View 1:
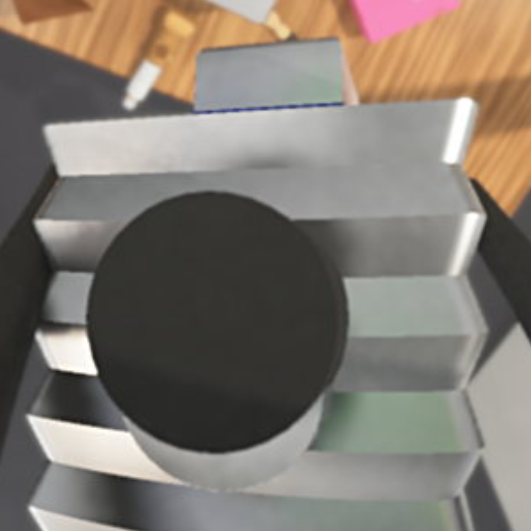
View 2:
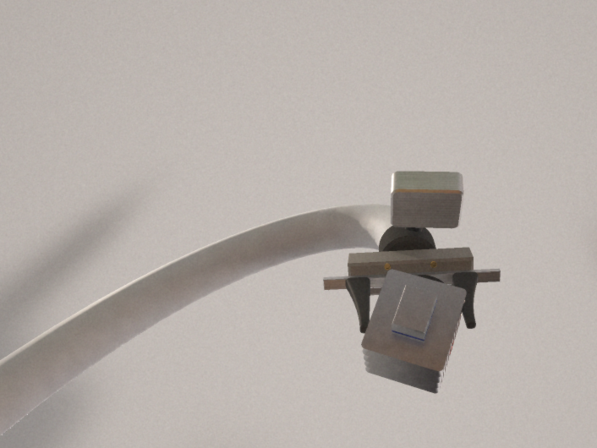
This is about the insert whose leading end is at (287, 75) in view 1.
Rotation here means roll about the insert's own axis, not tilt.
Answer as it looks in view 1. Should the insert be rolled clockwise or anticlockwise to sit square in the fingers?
clockwise
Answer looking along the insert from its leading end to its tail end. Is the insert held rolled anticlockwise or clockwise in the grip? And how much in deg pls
20 deg clockwise
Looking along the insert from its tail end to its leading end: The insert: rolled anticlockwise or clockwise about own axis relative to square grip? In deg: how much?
20 deg anticlockwise
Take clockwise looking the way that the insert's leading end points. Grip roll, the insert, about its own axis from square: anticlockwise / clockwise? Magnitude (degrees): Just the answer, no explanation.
20 deg anticlockwise
